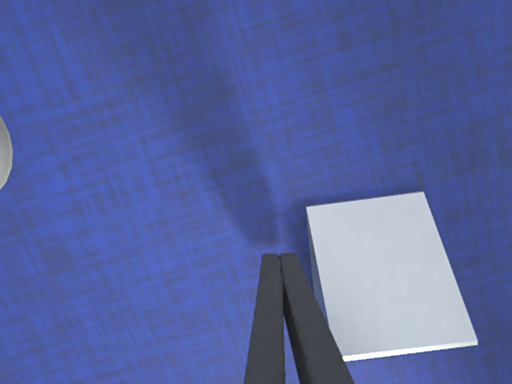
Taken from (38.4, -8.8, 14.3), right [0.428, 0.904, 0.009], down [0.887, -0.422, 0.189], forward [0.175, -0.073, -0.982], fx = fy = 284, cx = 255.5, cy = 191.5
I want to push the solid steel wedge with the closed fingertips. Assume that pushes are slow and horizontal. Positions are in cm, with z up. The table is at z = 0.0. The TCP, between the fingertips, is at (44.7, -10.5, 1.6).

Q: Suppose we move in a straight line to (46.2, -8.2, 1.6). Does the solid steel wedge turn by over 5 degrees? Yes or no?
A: No

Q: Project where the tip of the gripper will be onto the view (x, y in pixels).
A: (334, 280)

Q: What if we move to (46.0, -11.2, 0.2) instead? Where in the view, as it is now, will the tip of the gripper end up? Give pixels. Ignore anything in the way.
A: (273, 284)

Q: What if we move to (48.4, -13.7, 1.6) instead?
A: (251, 357)
